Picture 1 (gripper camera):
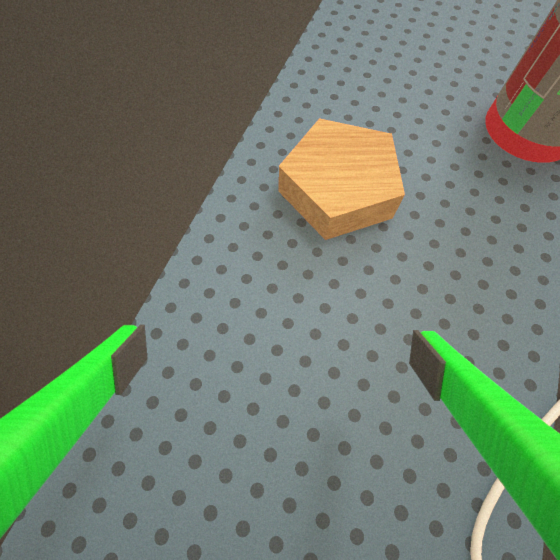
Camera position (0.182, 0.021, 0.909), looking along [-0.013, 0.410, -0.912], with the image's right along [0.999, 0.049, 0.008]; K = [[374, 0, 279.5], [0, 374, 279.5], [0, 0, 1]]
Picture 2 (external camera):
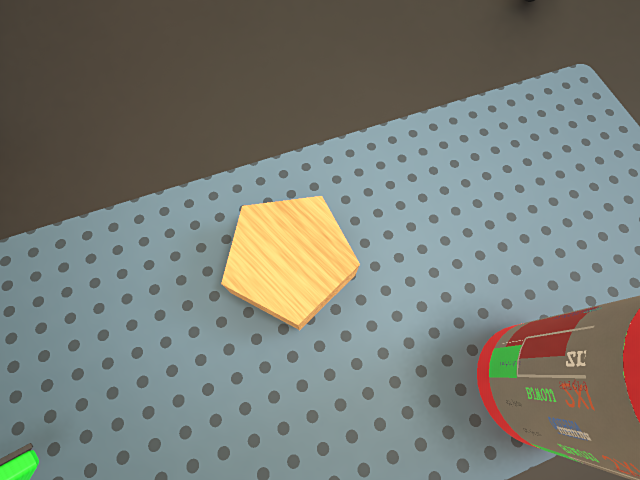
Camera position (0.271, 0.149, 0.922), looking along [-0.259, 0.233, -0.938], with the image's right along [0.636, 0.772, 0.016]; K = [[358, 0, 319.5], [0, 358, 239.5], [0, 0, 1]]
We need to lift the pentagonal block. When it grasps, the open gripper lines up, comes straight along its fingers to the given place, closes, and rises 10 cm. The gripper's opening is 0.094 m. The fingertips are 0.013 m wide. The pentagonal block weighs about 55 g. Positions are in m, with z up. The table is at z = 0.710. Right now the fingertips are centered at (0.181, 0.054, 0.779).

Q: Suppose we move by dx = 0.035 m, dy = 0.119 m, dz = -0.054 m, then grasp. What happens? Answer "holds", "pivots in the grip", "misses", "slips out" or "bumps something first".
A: holds

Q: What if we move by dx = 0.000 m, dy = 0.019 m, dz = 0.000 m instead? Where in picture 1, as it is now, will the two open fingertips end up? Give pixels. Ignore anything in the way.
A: (155, 293) and (405, 297)

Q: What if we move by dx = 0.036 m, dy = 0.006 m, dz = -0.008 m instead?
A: (249, 335) and (496, 340)

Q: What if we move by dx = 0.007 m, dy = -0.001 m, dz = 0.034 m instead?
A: (133, 313) and (479, 319)
